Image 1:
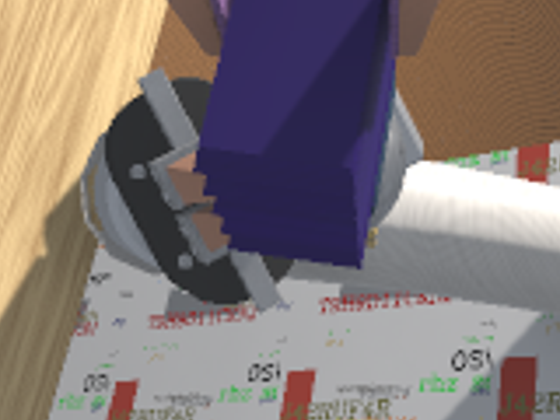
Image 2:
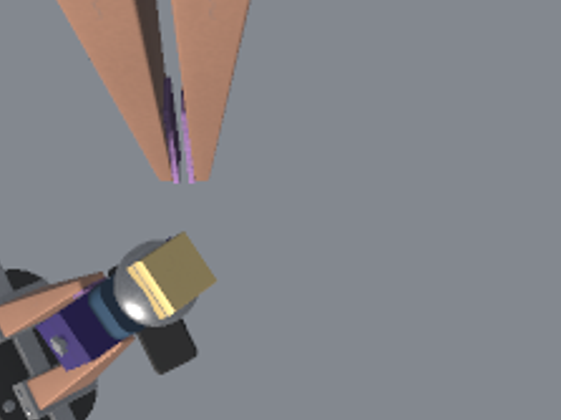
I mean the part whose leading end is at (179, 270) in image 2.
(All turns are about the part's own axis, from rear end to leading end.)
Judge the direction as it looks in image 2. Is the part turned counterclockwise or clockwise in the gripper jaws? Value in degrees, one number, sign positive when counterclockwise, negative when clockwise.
9

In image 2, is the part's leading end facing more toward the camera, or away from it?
toward
